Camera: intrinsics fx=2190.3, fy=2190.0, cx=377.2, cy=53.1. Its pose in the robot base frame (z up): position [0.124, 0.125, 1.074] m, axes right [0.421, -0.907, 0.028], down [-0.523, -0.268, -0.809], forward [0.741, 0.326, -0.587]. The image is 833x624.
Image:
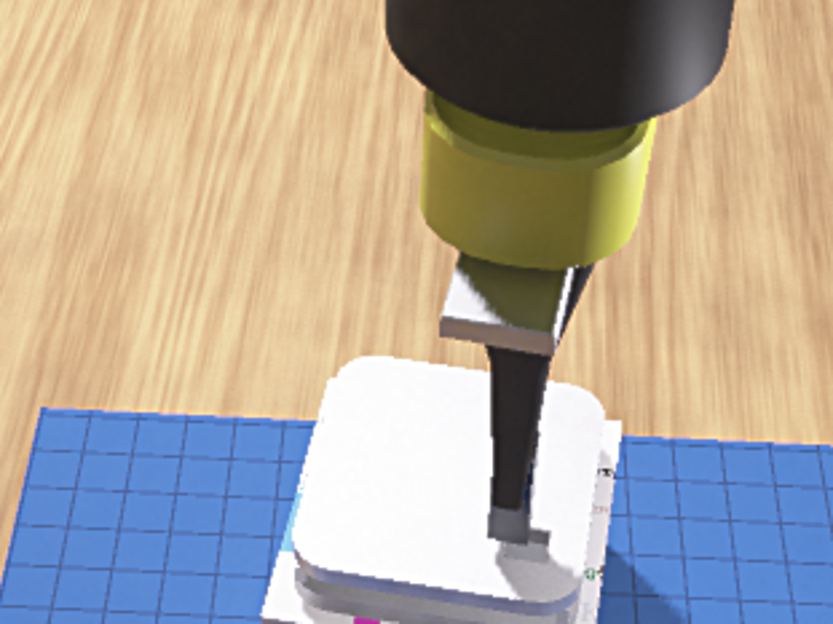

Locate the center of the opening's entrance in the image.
(527, 543)
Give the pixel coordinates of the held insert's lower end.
(509, 526)
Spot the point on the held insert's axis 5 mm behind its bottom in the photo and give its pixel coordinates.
(511, 513)
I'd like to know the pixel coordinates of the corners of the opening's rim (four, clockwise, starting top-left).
(509, 524), (550, 530), (545, 562), (503, 555)
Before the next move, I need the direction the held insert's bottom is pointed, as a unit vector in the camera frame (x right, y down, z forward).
[-0.02, 0.78, 0.62]
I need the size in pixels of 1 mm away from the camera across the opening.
3.0
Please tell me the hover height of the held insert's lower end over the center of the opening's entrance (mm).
5
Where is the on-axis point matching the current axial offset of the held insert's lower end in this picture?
(528, 529)
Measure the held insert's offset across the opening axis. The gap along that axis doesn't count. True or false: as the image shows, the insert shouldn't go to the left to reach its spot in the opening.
True
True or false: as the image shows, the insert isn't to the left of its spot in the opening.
False
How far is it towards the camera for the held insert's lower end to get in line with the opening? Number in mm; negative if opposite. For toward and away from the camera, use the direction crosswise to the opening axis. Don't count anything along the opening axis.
0
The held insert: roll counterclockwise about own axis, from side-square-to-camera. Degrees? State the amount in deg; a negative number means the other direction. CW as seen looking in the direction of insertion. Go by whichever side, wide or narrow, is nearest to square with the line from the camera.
-6
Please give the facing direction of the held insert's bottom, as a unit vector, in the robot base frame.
[0.05, 0.01, -1.00]
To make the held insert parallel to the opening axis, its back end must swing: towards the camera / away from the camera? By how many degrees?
3 degrees away
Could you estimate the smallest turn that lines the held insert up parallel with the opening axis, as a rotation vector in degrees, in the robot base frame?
[0, 3, 0]
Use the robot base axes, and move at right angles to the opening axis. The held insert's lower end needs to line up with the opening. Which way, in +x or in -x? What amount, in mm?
1 mm +x
